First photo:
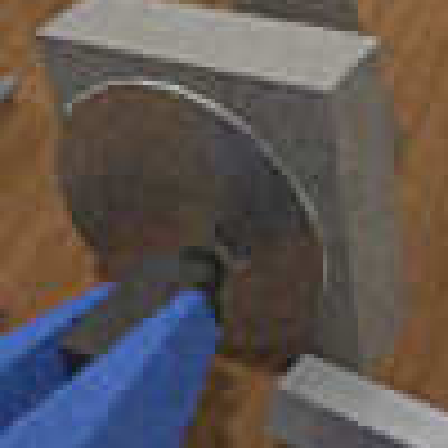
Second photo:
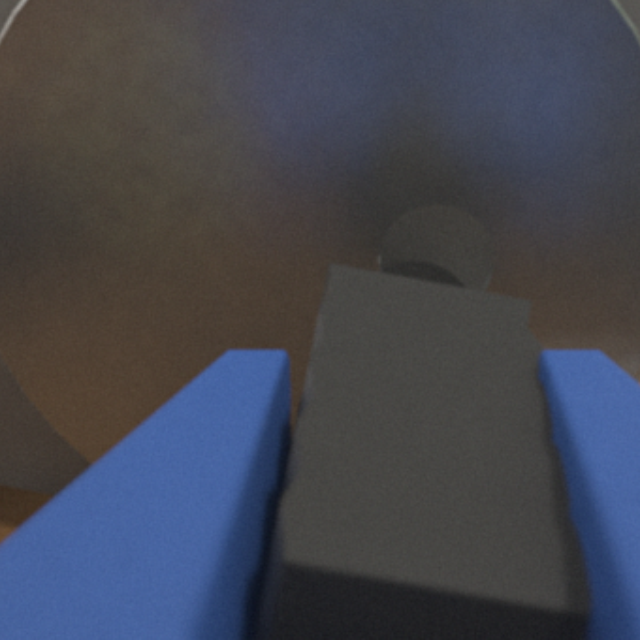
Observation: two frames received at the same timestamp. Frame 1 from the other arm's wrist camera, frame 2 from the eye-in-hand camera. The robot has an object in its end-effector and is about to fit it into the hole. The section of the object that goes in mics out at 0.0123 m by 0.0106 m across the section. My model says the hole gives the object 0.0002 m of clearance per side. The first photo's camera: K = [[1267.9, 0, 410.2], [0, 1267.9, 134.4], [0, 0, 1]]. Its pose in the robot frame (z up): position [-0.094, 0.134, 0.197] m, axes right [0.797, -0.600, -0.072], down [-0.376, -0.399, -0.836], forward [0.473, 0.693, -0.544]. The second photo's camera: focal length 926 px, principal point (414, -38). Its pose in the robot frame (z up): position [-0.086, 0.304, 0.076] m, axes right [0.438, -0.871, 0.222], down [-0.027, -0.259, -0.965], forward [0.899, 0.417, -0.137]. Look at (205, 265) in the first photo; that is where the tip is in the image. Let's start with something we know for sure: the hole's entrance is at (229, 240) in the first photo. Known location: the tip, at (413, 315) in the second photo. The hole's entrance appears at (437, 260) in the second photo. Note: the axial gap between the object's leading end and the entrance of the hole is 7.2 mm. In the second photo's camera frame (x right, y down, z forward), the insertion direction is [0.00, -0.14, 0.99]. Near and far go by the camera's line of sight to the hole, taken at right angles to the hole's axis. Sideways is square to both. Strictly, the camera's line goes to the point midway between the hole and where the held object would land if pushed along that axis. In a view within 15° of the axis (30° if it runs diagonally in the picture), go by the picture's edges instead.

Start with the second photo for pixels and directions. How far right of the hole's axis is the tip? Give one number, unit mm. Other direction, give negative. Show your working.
Tip at (413, 315), hole at (437, 260)
Gap along the axis ≈ 7.2 mm
Pushed straight in, it lands at (413, 276)
Its miss has a component of 23.7 px left
Scale that way ≈ 10.64 px/mm
Offset = 23.7 / 10.64 = 2.2 mm
Answer: -2.2
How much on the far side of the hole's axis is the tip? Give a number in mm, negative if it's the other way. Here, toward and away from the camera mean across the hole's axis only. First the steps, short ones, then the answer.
The second photo: tip at (413, 315), hole at (437, 260)
The first photo: tip at (205, 265), hole at (229, 240)
Let g be the gap along the axis, d the offset away from the second photo's camera, and s the offset to the right in the second photo
s ≈ -2.2 mm
In the second photo it looks 4.5 mm out along the axis: 0.44 g + 0.9 d + 0.03 s = 4.5
In the first photo it looks 7.3 mm out along the axis: 0.78 g + 0.36 d - 0.51 s = 7.3
Solving: g = 7.2 mm, d = 1.6 mm
Answer: +1.6
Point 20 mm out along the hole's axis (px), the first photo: (174, 298)
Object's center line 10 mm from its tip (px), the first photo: (177, 295)
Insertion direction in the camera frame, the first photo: [0.44, -0.52, 0.73]
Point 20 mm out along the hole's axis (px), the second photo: (443, 386)
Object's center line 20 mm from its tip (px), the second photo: (413, 477)
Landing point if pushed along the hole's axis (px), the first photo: (224, 245)
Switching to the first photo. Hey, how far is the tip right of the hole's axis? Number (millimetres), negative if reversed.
0.0
